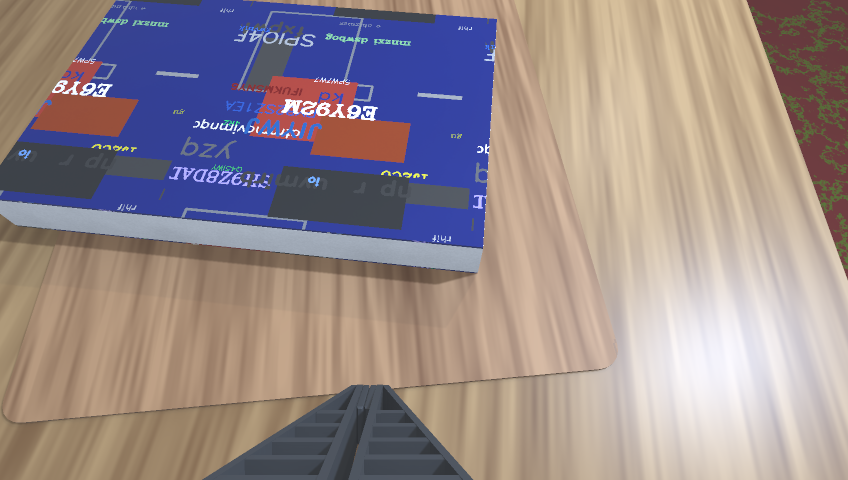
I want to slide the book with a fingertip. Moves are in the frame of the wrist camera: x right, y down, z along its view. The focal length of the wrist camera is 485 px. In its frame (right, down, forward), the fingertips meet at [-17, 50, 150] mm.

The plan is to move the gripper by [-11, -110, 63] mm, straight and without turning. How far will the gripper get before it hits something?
About 48 mm

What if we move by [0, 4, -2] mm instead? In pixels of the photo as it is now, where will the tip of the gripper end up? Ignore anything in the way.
[369, 416]
